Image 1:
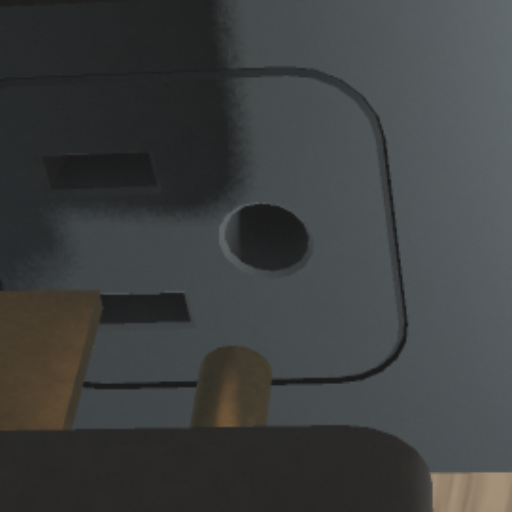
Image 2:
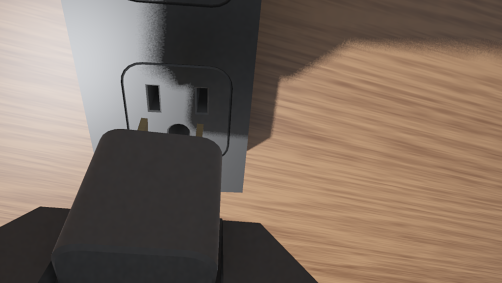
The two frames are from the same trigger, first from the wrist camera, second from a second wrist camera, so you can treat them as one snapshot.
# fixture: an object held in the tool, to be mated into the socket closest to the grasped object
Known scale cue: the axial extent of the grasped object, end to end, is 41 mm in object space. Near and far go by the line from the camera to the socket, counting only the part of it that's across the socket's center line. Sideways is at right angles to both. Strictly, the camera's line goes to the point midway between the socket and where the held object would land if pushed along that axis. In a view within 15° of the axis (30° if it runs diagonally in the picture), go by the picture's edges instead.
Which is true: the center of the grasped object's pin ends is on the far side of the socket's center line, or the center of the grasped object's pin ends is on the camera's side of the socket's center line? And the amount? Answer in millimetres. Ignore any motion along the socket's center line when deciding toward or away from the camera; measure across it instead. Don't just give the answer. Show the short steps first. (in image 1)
Image 1: tip at [147, 368], socket at [187, 243]
Image 2: tip at [172, 146], socket at [178, 116]
Let g be the gap along the axis, d the offset away from image 1's camera, and s the offset to the right in image 1
s ≈ -0.1 mm
In image 1 it looks 8.7 mm out along the axis: 0.63 g + 0.77 d = 8.7
In image 2 it looks 0.0 mm across the axis (right is positive): -0.98 d - 0.22 s = 0.0
Solving: g = 13.8 mm, d = 0.0 mm
Answer: 0.0 mm
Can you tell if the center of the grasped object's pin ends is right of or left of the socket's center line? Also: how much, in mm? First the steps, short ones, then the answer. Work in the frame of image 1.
Tip at [147, 368], socket at [187, 243]
Gap along the axis ≈ 13.6 mm
Pushed straight in, it lands at [185, 243]
Its miss has a component of 1.9 px left
Scale that way ≈ 13.9 px/mm
Offset = 1.9 / 13.9 = 0.1 mm
Answer: Left, 0.1 mm
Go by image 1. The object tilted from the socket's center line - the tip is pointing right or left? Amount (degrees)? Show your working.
Tip at [147, 368]
10 mm back along its center line: [124, 479]
If it were straight, that would be at [114, 479]
The difference has a component of 9.7 px right
At about 16.81 px/mm, that's 9.7 / 16.81 = 0.6 mm
Its back end leans asin(0.6 / 10) = 3° that way, so its tip points left
Answer: Left, 3°
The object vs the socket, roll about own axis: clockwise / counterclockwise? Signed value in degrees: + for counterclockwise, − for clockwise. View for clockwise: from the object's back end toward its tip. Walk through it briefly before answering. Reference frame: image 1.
Across its tip, its midline runs from [22, 370] to [271, 367]
Matched to the socket, that would run from [24, 377] to [270, 360]
So it's rolled about 4° clockwise
Answer: -4
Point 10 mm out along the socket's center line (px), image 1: [160, 332]
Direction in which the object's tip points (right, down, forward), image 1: [-0.03, -0.65, 0.76]
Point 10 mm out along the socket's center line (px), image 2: [174, 138]
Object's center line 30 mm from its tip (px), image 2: [151, 254]
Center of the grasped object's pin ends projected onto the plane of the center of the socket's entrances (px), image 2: [178, 115]
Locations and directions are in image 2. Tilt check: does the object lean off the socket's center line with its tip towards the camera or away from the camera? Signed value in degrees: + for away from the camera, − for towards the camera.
-4
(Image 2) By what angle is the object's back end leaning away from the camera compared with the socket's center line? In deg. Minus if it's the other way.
4
